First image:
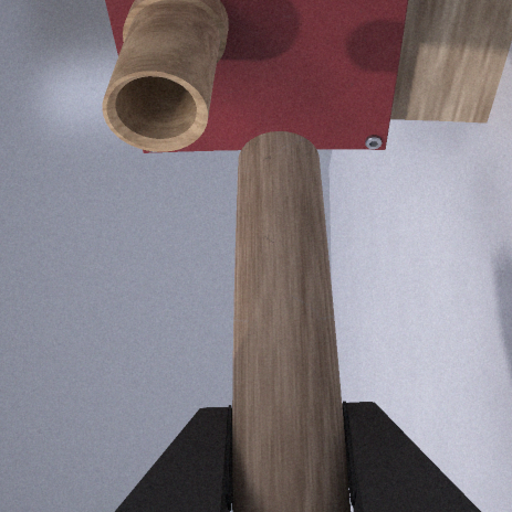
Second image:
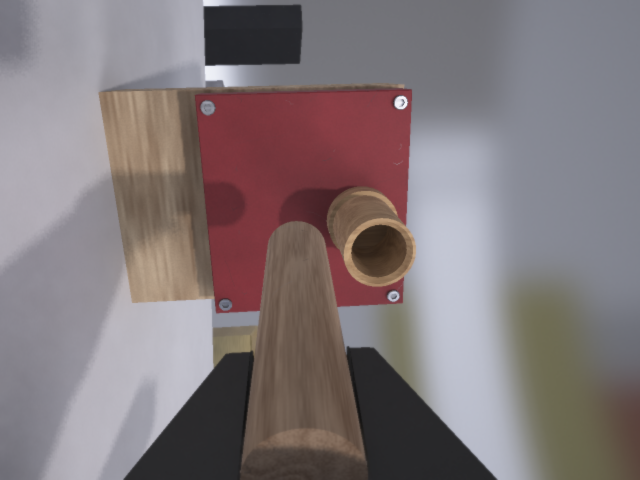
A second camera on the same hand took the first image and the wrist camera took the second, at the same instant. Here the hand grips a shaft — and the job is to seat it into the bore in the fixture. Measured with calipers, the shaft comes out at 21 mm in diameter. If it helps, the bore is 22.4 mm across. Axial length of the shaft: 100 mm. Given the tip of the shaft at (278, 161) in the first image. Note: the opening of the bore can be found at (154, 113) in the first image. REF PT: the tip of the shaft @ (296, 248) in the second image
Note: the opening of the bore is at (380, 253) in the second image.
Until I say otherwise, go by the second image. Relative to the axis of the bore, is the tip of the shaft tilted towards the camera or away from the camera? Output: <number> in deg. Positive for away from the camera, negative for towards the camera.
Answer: -1
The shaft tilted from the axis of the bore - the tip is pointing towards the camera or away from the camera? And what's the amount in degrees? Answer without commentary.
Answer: Towards, 1 deg
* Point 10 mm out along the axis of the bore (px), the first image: (148, 139)
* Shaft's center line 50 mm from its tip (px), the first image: (284, 332)
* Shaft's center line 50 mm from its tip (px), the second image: (299, 320)
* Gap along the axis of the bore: 11.5 mm
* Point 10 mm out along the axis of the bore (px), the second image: (385, 262)
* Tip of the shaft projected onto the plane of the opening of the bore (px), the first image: (279, 131)
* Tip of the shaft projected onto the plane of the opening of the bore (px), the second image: (295, 238)
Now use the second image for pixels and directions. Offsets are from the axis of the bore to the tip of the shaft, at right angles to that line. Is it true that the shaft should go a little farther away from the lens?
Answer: Yes
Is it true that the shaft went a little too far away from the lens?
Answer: No
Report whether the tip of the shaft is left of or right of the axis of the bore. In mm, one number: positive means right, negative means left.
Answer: -28.9
